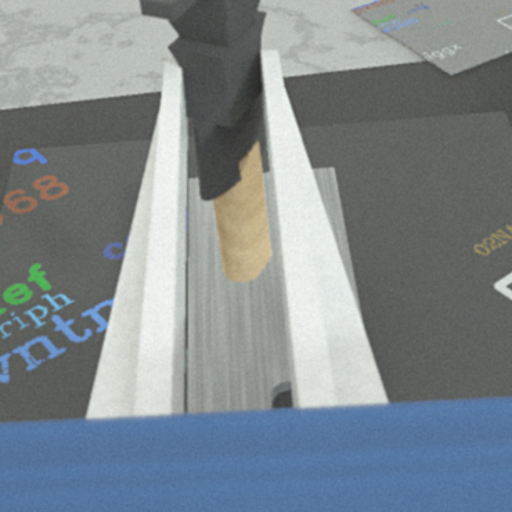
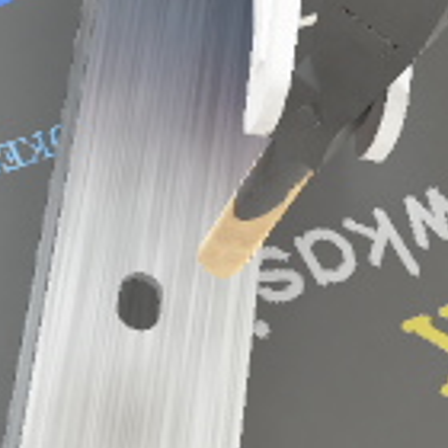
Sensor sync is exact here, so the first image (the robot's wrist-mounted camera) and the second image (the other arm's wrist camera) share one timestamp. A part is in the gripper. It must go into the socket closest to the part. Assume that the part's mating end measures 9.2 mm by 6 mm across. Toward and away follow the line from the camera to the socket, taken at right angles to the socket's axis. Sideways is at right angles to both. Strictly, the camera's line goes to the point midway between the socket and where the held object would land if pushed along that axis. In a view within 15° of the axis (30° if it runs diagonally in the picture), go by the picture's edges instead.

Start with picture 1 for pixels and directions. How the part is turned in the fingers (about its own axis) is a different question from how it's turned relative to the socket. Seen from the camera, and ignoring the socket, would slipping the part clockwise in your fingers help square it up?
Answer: No

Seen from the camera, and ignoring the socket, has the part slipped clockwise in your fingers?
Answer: Yes

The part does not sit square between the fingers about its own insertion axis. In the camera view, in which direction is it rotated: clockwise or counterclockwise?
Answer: Clockwise

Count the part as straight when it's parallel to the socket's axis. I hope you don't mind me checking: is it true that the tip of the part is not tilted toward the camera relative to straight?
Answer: Yes

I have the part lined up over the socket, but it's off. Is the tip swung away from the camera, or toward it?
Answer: Away from the camera.

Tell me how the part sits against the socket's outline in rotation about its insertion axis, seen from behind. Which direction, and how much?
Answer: Clockwise, 30 degrees

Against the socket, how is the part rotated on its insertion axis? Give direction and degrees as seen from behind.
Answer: Clockwise 30°

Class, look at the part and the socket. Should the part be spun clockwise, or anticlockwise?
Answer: anticlockwise

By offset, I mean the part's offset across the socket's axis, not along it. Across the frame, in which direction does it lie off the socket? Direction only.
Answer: left

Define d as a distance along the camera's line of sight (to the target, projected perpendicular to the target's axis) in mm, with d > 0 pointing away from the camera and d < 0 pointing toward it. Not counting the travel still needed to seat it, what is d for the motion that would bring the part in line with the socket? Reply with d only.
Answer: -5
